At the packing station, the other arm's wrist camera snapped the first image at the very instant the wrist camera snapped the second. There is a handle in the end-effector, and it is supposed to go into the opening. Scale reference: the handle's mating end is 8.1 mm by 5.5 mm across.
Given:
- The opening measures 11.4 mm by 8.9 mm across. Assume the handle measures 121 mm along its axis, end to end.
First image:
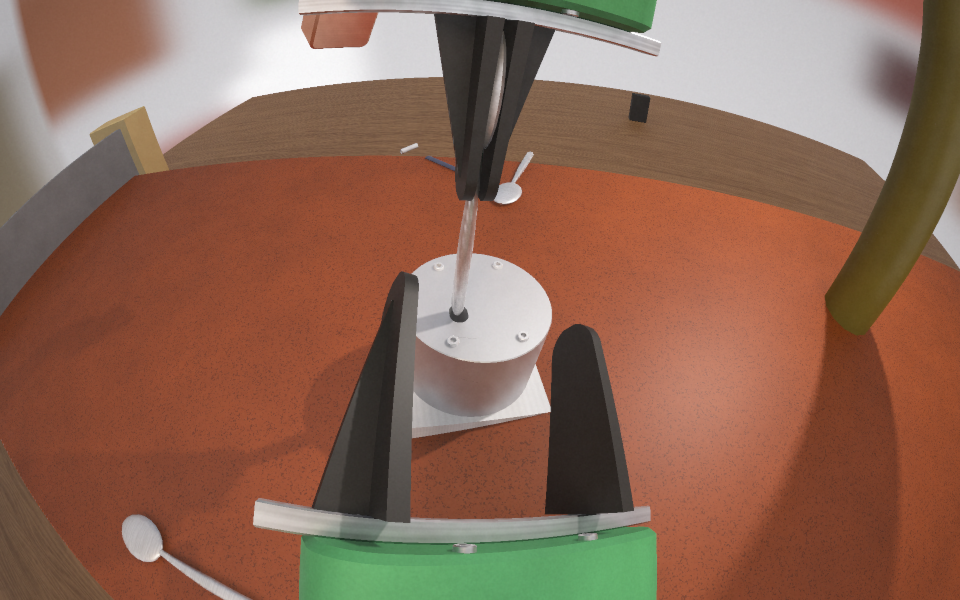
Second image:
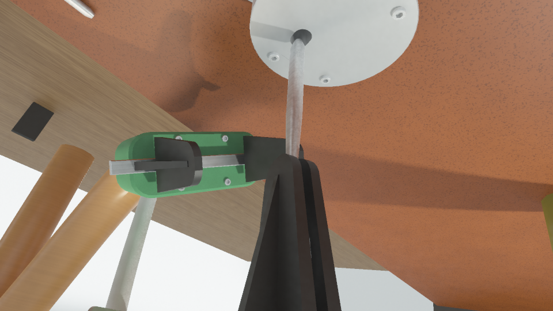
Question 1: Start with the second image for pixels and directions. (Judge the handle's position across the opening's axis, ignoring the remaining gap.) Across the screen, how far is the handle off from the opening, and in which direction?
1.5 mm to the left

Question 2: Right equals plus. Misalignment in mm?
-1.5 mm

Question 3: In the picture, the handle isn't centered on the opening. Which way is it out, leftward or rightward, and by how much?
Leftward, 1.5 mm
